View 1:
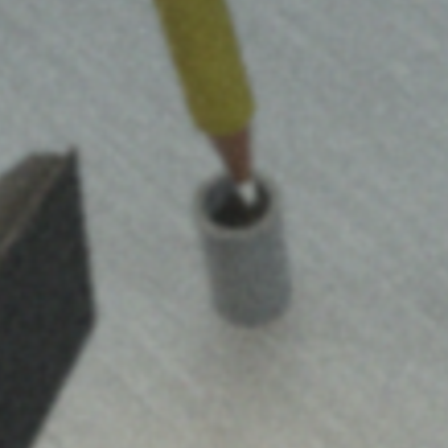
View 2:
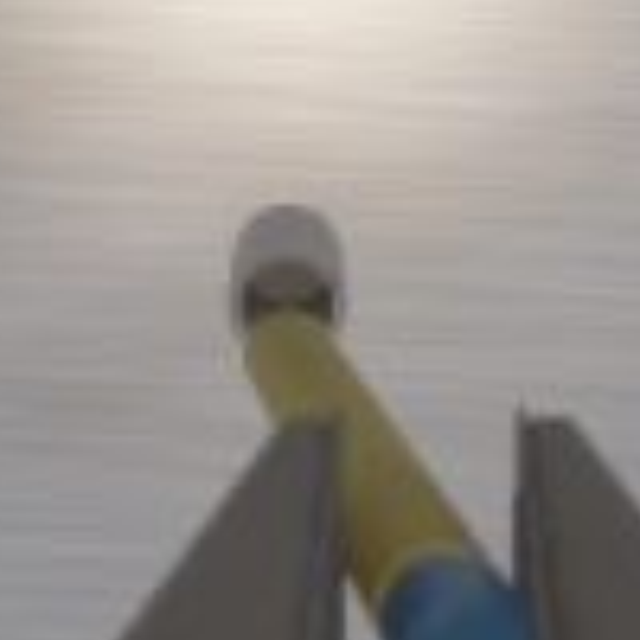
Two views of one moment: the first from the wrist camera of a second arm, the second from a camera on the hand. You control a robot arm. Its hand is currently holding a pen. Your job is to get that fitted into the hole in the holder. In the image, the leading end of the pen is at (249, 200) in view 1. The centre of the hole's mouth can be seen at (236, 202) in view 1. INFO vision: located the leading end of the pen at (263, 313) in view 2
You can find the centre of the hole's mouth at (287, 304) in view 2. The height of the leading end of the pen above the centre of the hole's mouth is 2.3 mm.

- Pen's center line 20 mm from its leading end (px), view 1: (221, 104)
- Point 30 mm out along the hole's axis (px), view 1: (215, 70)
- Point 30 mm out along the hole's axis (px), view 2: (286, 377)
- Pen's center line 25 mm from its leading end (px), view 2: (298, 372)
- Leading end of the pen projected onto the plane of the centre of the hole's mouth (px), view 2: (263, 308)
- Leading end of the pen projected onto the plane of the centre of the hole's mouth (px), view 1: (251, 209)

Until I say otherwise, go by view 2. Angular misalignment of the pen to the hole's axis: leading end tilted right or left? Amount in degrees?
9 degrees left

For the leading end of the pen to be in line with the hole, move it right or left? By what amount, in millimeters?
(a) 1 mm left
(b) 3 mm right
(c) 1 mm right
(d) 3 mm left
b

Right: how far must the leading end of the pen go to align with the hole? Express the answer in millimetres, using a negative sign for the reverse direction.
+3

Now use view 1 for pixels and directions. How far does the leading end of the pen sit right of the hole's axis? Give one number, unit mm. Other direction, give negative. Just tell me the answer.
+2
